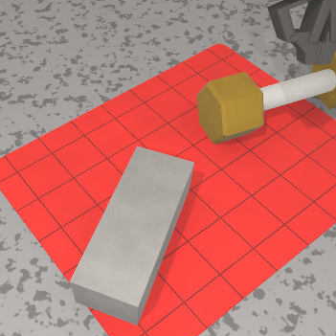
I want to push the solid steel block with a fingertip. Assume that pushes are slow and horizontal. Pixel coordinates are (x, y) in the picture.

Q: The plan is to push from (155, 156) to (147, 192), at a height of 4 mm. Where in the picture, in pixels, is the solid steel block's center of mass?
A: (137, 229)

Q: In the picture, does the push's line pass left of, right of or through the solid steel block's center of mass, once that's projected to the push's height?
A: Through it

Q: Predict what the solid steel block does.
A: It slides along with almost no turn.
